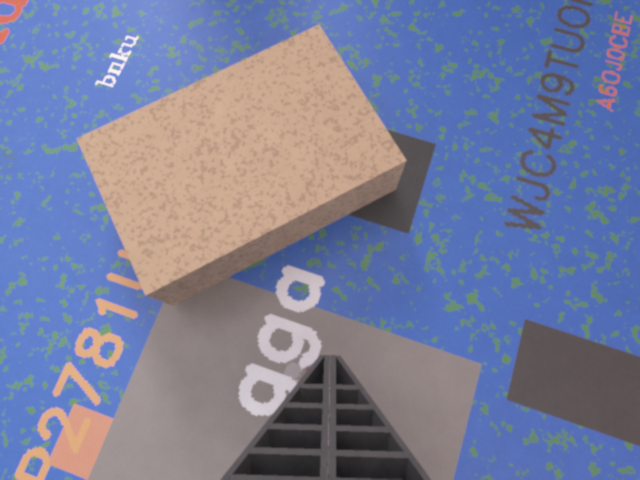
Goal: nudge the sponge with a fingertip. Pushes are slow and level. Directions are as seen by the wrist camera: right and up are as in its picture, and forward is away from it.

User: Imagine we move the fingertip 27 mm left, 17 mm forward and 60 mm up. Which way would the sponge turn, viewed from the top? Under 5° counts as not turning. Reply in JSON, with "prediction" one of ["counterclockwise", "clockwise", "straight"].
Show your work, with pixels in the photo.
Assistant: The push goes from [329, 368] to [259, 204].
In the photo, it goes mostly up.
The center of mass is at [245, 165].
The push's line passes through the center of mass.
Pushing up, through the center of mass, slides it with almost no turn.
Answer: {"prediction": "straight"}

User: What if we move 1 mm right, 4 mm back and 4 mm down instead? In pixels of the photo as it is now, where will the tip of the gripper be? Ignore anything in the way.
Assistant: [333, 384]

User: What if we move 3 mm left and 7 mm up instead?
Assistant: [320, 347]

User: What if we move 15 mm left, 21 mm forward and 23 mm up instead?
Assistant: [290, 297]
